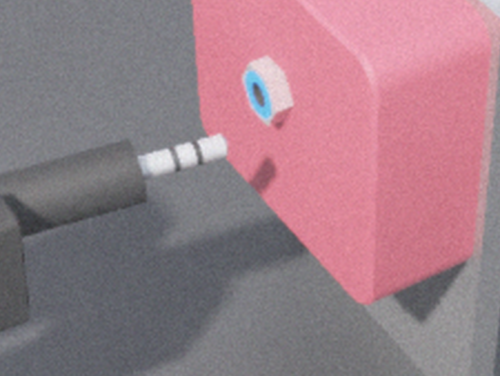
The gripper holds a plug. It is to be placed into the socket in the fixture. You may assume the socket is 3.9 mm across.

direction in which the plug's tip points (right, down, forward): [0.92, -0.31, 0.25]

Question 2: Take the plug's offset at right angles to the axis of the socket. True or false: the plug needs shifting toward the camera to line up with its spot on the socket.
False
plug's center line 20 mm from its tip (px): (96, 181)

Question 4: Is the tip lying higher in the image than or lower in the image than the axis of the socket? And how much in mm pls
5.1 mm lower

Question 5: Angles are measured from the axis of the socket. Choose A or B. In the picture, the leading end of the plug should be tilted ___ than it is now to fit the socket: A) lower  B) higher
B

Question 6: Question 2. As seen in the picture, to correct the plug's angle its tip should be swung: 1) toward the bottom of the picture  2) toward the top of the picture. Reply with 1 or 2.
2
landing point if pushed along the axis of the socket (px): (278, 124)
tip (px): (226, 145)

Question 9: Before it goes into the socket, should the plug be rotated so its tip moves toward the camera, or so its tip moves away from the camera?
It should be rotated so its tip moves away from the camera.

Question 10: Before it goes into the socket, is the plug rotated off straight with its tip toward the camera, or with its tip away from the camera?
It's rotated with its tip toward the camera.
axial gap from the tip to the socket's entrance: 8.9 mm
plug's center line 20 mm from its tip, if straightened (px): (105, 193)
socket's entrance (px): (258, 94)
